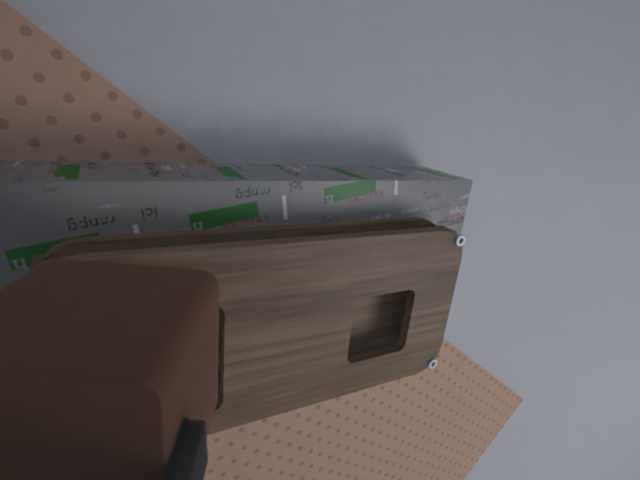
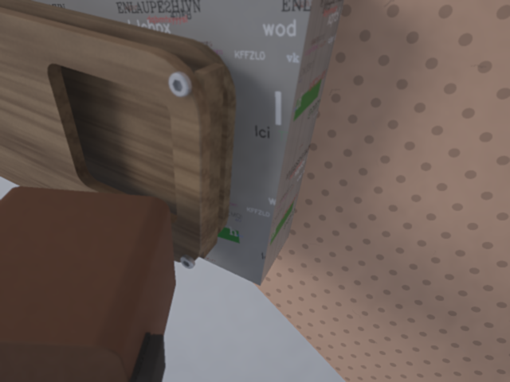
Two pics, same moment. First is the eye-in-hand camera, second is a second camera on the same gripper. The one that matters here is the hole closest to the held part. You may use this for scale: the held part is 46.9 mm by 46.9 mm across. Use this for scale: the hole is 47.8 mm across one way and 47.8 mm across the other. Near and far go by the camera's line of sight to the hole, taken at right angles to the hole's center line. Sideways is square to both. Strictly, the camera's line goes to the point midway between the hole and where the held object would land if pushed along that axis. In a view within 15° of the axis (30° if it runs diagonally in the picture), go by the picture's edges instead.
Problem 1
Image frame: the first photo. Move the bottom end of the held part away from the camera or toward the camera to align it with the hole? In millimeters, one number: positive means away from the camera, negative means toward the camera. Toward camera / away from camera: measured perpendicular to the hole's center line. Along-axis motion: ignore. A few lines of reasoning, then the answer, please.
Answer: The first photo: leading end at x=134, y=340, hole at x=155, y=373
The second photo: leading end at x=103, y=245, hole at x=115, y=149
Let g be the gap along the axis, d the offset away from the first photo's camera, and s the offset to the right in the first photo
s ≈ -4.2 mm
In the first photo it looks -10.5 mm out along the axis: 0.61 g + 0.79 d + 0.02 s = -10.5
In the second photo it looks 20.8 mm out along the axis: 0.83 g - 0.3 d + 0.47 s = 20.8
Solving: g = 17.7 mm, d = -26.9 mm
Answer: 26.9
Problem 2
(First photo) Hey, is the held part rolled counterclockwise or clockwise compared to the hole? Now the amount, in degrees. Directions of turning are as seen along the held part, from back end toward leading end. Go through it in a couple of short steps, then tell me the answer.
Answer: Across its leading end, its midline runs from x=48, y=334 to x=218, y=345
Matched to the hole, that would run from x=48, y=334 to x=218, y=345
So it's rolled about 0°
Answer: 0°
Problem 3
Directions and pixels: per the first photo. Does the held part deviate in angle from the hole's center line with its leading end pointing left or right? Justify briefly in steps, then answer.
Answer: Leading end at x=134, y=340
30 mm back along its center line: x=76, y=421
If it were straight, that would be at x=144, y=414
The difference has a component of 70.0 px left
At about 5.41 px/mm, that's 70.0 / 5.41 = 12.9 mm
Its back end leans asin(12.9 / 30) = 25° that way, so its leading end points right
Answer: right
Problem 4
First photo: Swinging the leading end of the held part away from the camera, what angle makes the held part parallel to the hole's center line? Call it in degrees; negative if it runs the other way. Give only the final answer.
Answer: -3
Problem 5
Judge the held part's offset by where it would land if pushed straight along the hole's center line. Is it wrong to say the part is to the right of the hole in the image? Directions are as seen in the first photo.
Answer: Yes
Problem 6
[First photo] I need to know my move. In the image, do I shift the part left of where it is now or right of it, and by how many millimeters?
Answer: Right of it, 4.2 mm
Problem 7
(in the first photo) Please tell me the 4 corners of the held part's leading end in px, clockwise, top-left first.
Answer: x=36, y=256, x=219, y=270, x=217, y=411, x=58, y=403
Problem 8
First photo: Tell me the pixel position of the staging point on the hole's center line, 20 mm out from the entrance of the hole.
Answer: x=163, y=413
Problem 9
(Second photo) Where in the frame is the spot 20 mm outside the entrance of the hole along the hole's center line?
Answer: x=62, y=179
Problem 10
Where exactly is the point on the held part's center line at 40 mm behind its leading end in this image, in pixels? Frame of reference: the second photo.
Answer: x=39, y=371
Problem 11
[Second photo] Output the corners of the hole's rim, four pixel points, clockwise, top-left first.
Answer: x=43, y=59, x=169, y=99, x=177, y=227, x=79, y=183
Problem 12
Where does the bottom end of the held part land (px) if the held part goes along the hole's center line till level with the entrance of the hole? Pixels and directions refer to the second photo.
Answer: x=140, y=215
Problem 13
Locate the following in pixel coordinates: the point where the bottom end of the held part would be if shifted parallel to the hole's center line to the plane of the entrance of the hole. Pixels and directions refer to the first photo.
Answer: x=130, y=309
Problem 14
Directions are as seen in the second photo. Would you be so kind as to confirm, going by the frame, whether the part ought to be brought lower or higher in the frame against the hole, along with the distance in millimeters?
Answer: Higher, 23.3 mm
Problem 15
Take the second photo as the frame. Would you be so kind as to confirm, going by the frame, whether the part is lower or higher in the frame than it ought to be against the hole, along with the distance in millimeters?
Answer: Lower, 23.3 mm
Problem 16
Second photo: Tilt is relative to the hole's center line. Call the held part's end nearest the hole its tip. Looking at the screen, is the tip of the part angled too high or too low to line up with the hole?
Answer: Too high
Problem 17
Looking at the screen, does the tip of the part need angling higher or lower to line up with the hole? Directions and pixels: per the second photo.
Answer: Lower
